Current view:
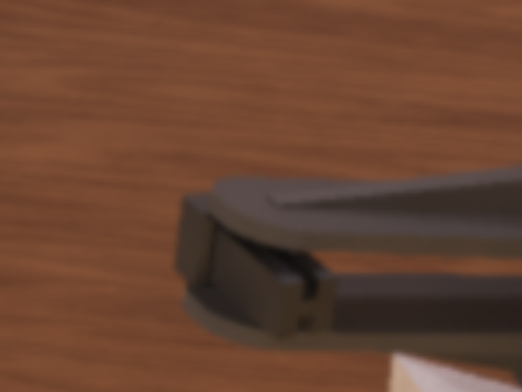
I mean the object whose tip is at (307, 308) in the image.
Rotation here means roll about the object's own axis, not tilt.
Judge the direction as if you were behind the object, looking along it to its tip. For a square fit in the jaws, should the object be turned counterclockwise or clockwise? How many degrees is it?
counterclockwise, 9°

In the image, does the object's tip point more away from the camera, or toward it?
toward
